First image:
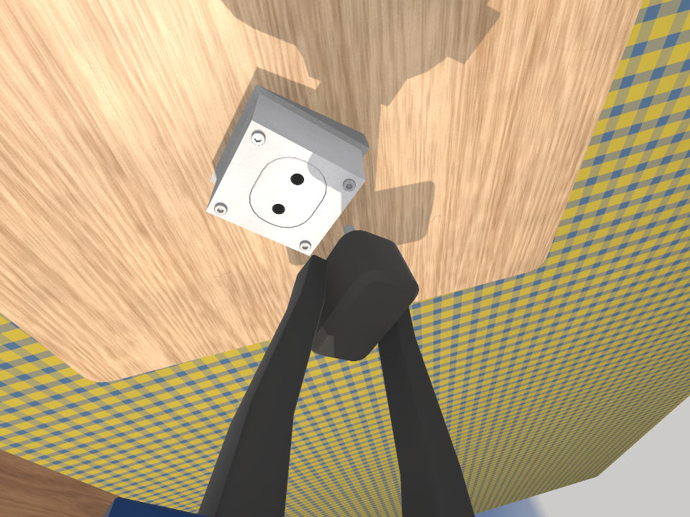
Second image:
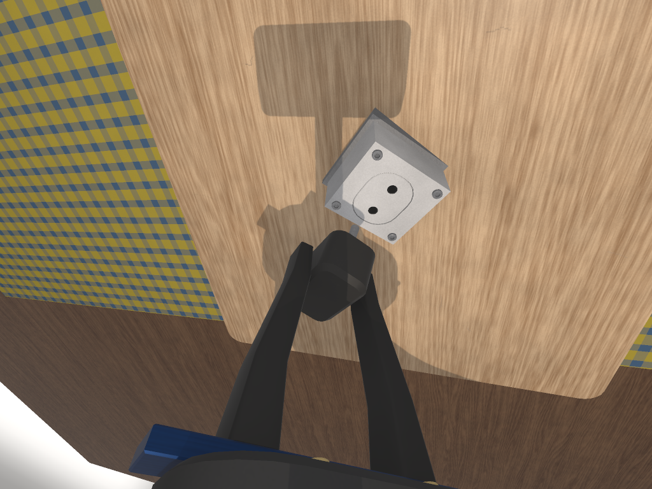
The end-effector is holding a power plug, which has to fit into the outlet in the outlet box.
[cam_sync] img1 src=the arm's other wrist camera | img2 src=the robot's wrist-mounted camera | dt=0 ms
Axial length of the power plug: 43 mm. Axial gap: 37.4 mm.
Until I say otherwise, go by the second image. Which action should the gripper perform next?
Swing the power plug's tail end 12° right, pivoting on its tip. Move the power plug 21 mm right and 3 mm to the far side. Then slide it straight in.

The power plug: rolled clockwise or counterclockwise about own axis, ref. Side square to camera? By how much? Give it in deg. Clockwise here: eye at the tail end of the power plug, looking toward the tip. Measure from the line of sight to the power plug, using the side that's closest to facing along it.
19° clockwise
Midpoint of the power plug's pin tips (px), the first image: (336, 246)
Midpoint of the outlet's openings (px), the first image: (287, 194)
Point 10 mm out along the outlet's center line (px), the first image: (286, 206)
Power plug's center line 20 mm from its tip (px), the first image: (348, 278)
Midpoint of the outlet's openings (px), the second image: (382, 200)
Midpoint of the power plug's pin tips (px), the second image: (345, 236)
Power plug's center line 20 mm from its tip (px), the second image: (335, 262)
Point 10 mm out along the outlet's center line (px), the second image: (383, 209)
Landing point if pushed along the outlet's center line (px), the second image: (347, 197)
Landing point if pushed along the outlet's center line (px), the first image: (334, 195)
